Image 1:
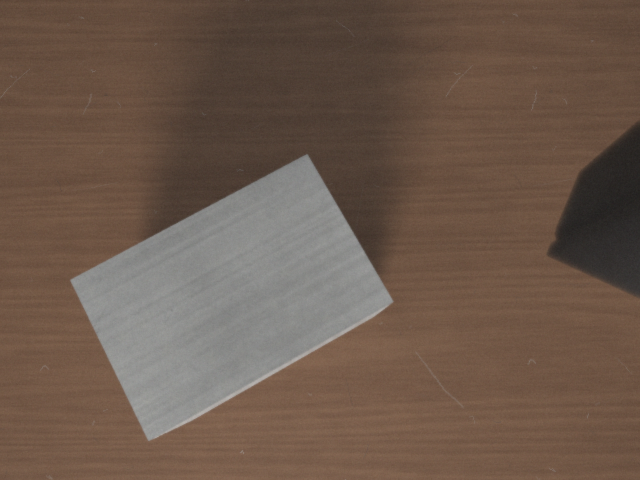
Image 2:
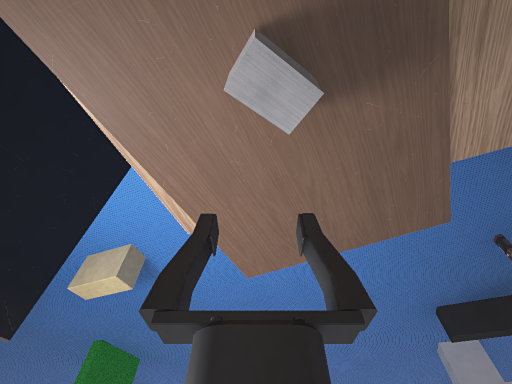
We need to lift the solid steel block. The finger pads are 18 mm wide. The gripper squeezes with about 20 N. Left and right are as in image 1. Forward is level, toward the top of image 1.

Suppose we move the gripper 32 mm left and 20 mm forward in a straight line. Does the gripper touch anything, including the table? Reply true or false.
false
